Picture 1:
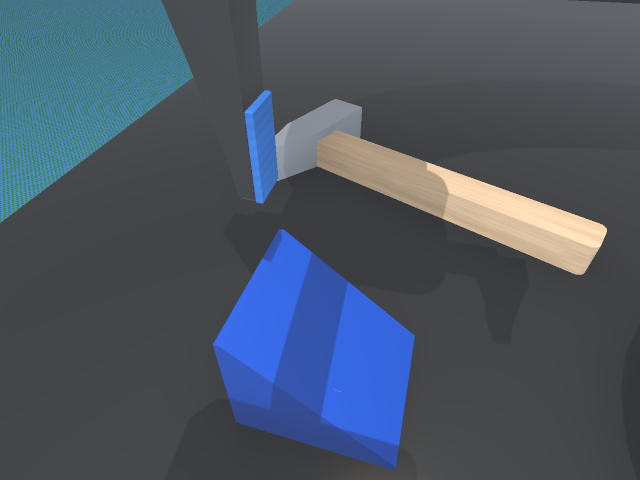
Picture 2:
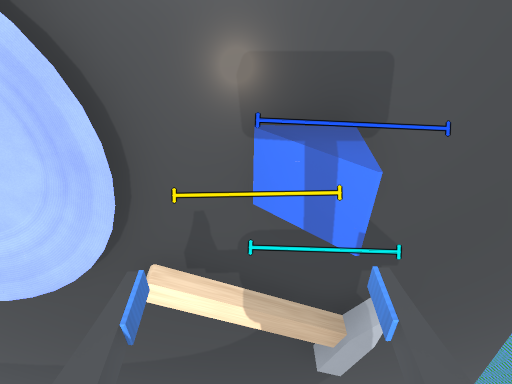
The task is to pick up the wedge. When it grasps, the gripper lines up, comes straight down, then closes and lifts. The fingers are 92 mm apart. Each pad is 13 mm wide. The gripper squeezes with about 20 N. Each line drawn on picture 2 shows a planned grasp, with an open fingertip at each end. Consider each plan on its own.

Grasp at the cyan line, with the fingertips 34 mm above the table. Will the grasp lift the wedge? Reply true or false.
false

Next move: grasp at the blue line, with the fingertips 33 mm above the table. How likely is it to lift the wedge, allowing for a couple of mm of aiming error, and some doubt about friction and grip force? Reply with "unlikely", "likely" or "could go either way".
unlikely
